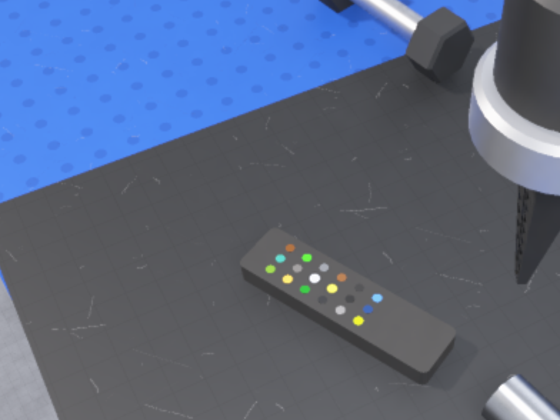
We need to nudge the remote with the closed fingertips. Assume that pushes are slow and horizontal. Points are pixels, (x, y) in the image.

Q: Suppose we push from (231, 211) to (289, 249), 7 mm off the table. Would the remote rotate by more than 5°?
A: No.
